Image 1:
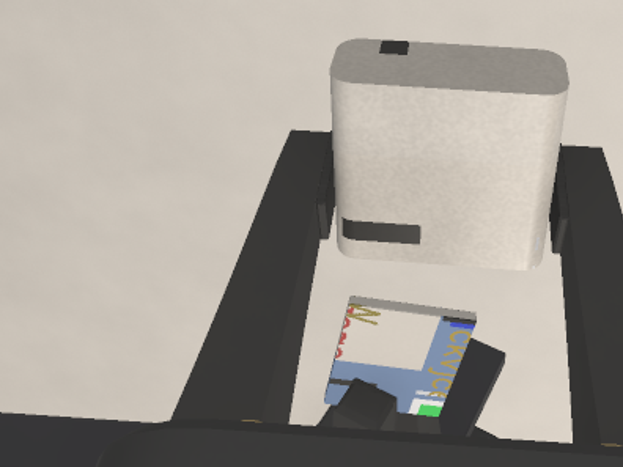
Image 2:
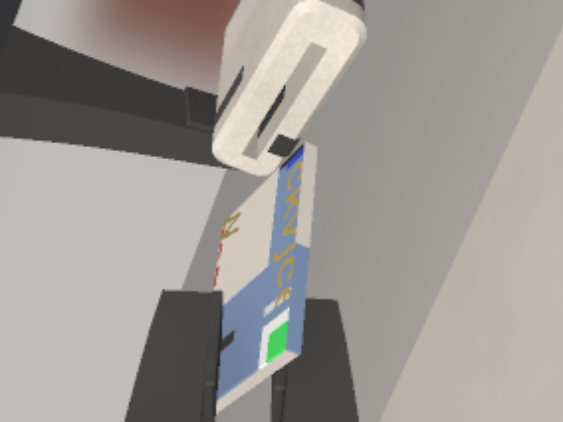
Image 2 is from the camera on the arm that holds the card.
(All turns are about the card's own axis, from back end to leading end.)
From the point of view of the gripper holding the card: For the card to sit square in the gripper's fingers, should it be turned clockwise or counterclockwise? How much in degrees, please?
counterclockwise, 27 deg
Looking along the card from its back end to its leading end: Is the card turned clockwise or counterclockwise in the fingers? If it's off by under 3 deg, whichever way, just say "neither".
clockwise
